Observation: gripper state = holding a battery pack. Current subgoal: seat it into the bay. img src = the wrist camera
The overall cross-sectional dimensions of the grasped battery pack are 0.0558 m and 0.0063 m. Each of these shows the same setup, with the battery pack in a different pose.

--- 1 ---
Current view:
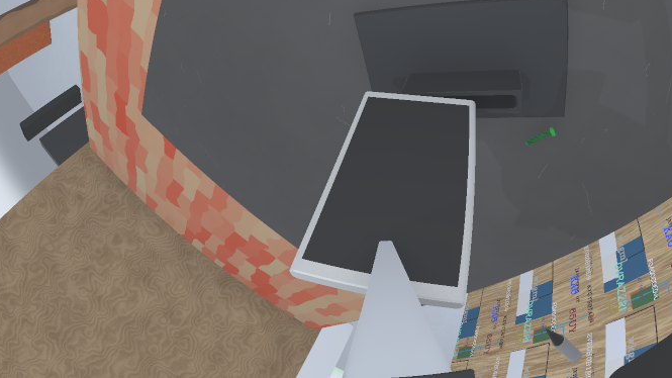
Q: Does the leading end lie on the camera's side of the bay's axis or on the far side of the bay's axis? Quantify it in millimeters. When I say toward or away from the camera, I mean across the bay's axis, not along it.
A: 3.0 mm to the far side
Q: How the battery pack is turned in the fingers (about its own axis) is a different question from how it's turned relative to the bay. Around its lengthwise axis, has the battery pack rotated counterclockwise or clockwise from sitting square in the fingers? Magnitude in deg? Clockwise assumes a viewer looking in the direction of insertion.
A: 0°
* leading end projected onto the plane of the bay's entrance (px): (420, 96)
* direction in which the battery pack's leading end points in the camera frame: [0.29, -0.60, 0.75]
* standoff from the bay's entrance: 3.9 mm

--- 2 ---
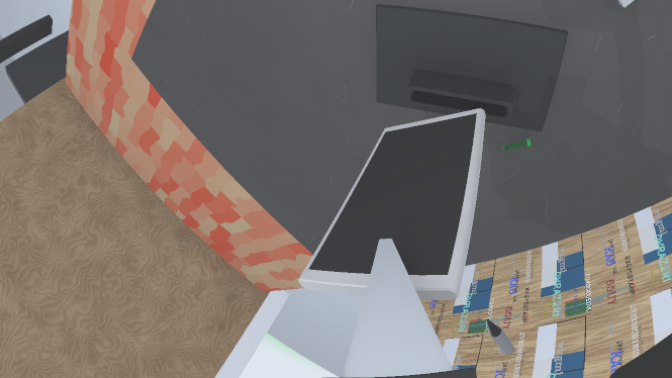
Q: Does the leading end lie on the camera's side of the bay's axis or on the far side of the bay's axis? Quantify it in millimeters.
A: 0.8 mm to the far side
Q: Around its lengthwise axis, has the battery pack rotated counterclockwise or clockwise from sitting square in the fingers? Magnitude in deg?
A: 23° counterclockwise
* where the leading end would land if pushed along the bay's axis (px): (439, 100)
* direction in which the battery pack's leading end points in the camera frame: [0.39, -0.48, 0.79]
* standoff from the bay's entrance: 23.3 mm

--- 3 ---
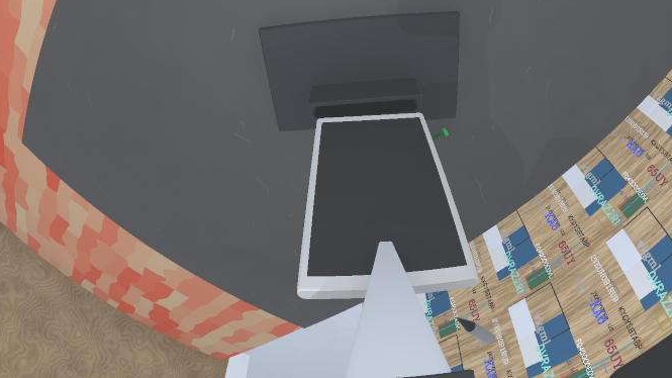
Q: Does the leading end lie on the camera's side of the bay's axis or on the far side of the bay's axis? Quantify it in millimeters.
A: 2.1 mm to the far side
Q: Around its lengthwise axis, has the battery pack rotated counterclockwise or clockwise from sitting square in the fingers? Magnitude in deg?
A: 1° clockwise
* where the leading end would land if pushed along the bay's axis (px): (369, 112)
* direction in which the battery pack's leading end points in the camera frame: [0.00, -0.49, 0.87]
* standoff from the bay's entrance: 8.2 mm

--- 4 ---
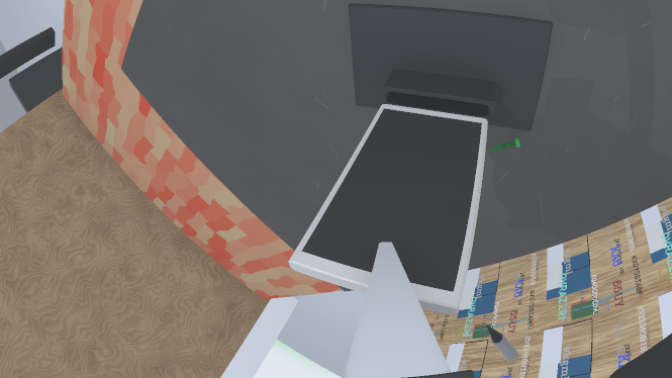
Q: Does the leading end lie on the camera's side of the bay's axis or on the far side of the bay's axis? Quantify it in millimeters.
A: 0.0 mm
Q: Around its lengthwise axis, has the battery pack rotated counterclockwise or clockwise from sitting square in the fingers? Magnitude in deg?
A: 0°
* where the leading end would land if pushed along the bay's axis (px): (436, 104)
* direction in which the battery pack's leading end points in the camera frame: [0.38, -0.51, 0.77]
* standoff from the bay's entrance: 10.9 mm

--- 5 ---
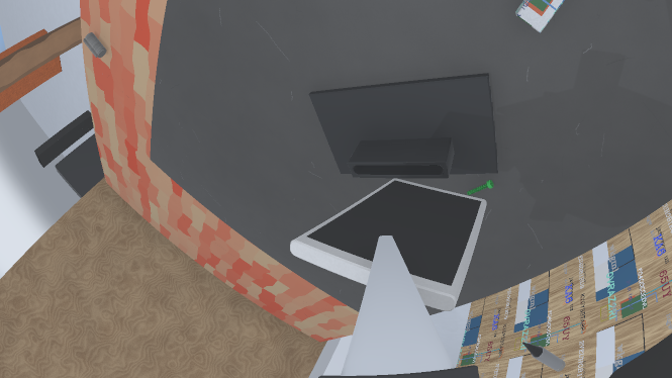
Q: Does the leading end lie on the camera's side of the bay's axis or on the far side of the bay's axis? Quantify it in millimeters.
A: 4.2 mm to the camera's side
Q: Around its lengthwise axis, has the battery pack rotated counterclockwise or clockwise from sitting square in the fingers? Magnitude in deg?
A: 2° counterclockwise
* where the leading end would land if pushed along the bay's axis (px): (441, 180)
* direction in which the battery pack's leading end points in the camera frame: [0.46, -0.02, 0.89]
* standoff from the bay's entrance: 11.3 mm

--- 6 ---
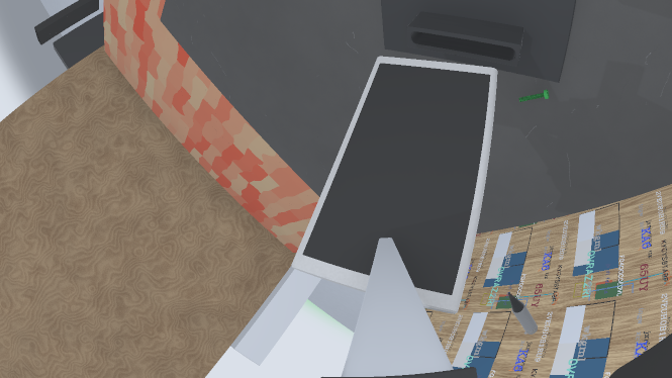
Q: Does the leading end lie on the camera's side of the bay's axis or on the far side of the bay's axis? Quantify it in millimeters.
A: 2.2 mm to the camera's side
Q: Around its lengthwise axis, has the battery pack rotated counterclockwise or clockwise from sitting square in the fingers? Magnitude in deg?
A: 1° counterclockwise
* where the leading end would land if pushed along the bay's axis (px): (452, 36)
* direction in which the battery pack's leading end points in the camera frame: [0.34, -0.77, 0.55]
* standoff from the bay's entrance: 31.1 mm

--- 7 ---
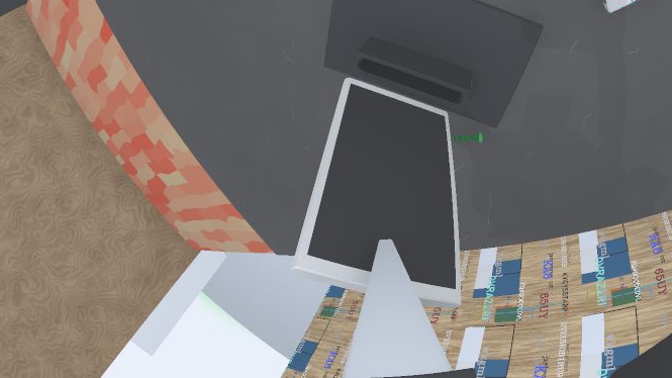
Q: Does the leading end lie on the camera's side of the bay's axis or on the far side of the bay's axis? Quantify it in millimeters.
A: 6.6 mm to the far side
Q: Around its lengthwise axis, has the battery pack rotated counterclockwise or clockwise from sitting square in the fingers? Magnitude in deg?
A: 22° clockwise
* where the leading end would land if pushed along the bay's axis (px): (401, 89)
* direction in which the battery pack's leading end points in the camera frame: [0.16, -0.60, 0.78]
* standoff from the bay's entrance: 9.8 mm

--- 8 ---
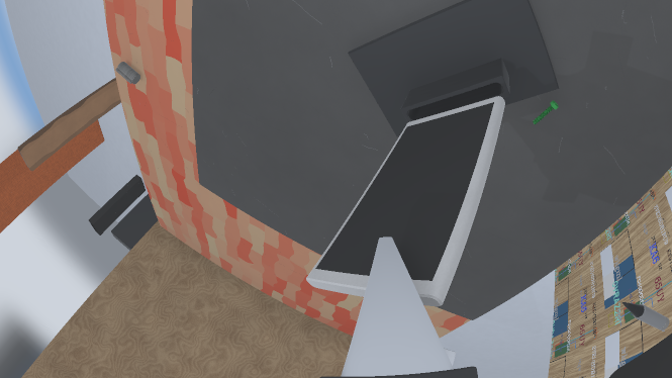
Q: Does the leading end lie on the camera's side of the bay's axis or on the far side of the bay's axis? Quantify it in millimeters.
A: 4.9 mm to the camera's side
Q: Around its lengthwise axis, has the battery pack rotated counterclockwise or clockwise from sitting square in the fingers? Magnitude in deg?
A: 31° counterclockwise
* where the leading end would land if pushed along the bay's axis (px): (457, 96)
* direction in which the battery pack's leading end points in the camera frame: [0.49, -0.54, 0.69]
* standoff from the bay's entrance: 18.8 mm
